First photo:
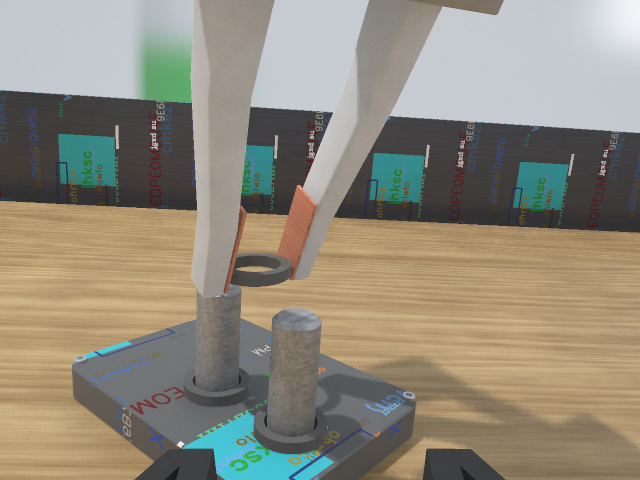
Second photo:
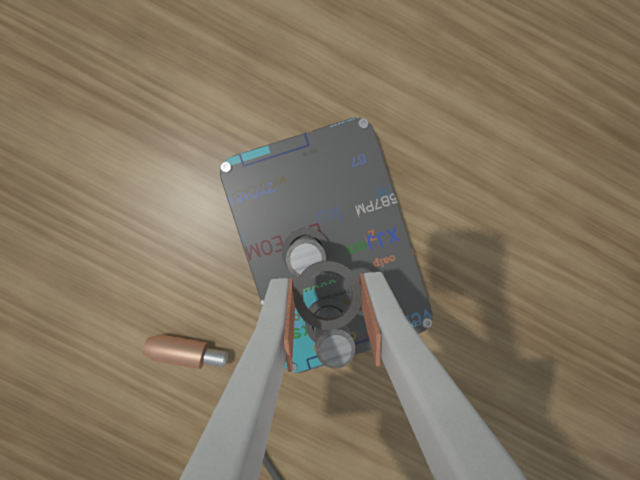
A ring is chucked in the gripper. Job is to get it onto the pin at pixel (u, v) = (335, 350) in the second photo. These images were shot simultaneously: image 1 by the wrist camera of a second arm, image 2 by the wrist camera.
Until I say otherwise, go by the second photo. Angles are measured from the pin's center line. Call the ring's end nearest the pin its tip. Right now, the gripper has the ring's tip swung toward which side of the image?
Right
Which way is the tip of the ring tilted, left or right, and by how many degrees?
Right, 1.8 degrees
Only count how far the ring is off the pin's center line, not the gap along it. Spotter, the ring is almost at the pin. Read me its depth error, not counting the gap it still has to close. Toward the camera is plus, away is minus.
+26.9 mm
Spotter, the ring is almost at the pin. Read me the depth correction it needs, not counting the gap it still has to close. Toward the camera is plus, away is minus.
-26.9 mm
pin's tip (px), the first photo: (297, 315)
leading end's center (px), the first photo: (254, 274)
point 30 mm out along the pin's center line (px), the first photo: (302, 233)
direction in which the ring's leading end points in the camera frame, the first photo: [-0.04, 0.96, 0.27]
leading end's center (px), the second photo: (327, 293)
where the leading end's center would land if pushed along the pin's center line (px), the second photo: (326, 290)
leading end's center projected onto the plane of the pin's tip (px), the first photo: (254, 292)
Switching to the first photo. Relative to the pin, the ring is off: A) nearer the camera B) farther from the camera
B
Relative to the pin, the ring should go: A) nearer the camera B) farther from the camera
A
